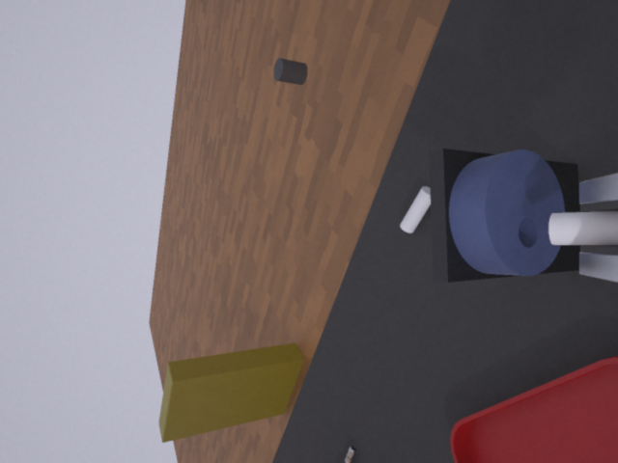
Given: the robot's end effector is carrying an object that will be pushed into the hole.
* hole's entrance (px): (528, 232)
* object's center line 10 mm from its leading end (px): (587, 228)
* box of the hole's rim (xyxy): [518, 217, 537, 247]
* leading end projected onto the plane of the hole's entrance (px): (511, 230)
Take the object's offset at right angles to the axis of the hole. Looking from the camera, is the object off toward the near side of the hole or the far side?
Near side
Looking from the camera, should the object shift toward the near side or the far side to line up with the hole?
Far side
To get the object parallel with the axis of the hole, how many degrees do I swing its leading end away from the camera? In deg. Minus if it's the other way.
+18
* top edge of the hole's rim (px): (527, 217)
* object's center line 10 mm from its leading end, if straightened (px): (583, 227)
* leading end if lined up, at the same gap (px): (570, 230)
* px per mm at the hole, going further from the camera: 1.6
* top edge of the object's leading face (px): (553, 213)
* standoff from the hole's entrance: 16.3 mm
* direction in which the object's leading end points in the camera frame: [-0.73, 0.01, 0.68]
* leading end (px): (553, 228)
